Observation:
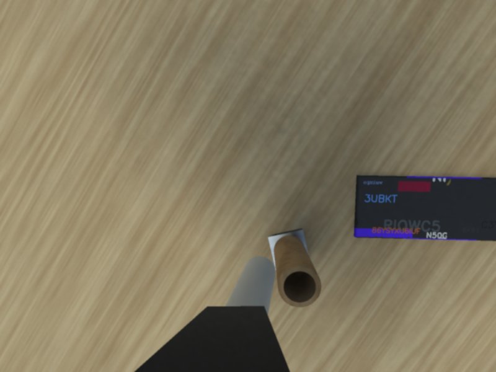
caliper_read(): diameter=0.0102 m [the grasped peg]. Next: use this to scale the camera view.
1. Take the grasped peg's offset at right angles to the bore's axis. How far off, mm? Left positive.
12.5 mm

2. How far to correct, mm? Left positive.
-12.5 mm

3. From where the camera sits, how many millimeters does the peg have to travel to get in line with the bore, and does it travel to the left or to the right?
12.5 mm, to the right

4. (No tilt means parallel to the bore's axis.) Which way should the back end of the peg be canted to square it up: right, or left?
It should be canted right.

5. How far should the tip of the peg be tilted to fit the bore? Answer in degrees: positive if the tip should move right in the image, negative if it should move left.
-6°

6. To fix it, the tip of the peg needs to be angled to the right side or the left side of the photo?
It needs to be angled to the left side.

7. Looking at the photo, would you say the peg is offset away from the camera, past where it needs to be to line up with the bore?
No
